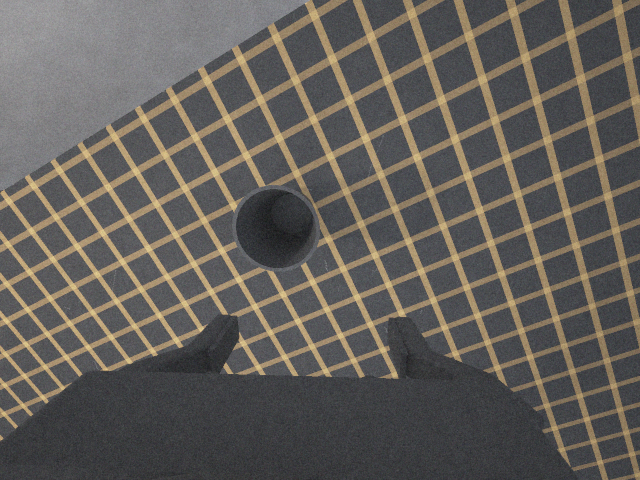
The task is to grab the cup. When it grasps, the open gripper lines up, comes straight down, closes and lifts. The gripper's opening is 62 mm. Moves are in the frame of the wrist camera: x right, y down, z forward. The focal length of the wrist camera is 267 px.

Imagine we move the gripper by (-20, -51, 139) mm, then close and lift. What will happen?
It's held firmly, and lifts cleanly.
